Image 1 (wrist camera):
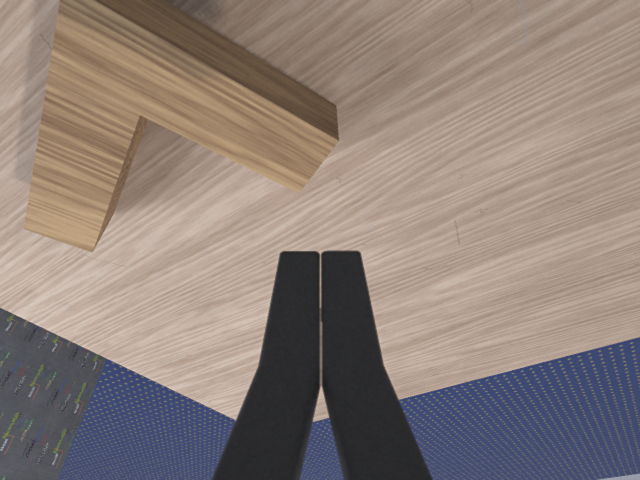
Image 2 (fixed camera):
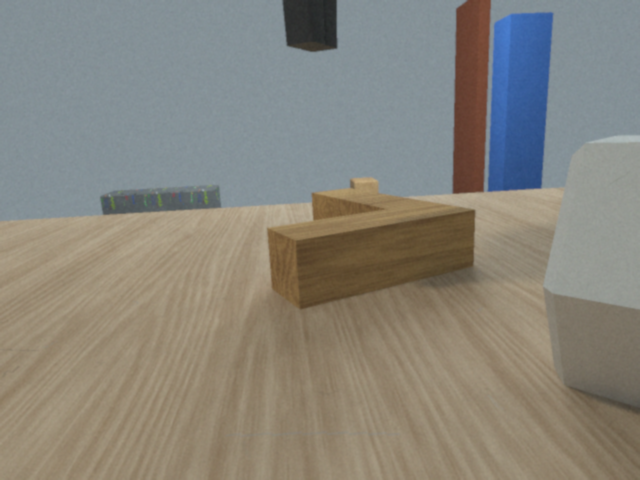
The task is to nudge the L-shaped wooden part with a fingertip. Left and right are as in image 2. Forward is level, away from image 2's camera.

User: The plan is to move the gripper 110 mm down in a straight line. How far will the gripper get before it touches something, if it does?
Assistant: About 67 mm
